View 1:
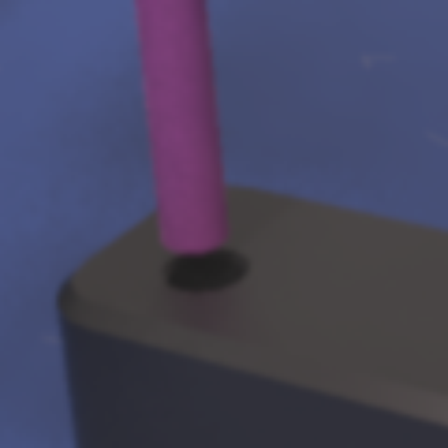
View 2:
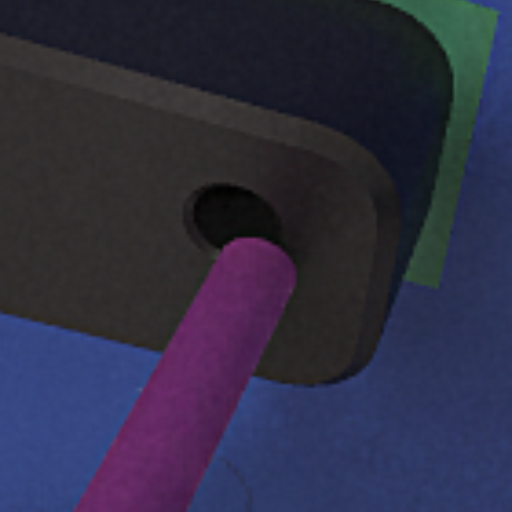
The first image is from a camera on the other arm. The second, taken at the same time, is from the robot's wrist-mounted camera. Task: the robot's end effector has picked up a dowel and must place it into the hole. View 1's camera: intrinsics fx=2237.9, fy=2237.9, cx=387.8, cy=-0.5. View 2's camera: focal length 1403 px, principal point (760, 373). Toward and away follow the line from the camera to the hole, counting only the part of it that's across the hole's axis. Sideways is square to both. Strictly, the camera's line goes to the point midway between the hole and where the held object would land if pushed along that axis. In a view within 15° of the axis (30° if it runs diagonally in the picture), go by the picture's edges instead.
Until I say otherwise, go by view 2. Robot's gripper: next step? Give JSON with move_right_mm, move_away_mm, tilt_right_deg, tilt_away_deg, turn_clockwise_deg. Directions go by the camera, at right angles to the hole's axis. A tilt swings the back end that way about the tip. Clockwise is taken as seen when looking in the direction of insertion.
{"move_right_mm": -3.2, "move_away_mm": -1.6, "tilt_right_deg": 0, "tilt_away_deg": 0, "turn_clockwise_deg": 0}
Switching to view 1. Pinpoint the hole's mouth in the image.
(205, 269)
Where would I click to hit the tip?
(195, 236)
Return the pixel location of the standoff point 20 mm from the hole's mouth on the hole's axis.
(184, 66)
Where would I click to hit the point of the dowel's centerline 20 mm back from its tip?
(174, 33)
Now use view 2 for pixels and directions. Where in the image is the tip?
(258, 269)
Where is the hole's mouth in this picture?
(233, 226)
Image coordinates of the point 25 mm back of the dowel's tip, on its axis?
(146, 482)
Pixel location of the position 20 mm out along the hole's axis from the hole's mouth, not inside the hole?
(143, 383)
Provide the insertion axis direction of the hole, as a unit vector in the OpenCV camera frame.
[0.02, -0.63, 0.77]
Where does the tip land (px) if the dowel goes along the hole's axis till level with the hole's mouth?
(264, 258)
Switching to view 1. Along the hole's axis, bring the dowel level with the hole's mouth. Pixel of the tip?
(197, 252)
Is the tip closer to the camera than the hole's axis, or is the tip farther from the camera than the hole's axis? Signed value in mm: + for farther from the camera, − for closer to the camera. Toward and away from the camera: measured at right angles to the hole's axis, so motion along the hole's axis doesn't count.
+3.5
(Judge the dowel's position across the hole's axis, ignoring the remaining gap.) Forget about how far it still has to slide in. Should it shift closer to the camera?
Yes
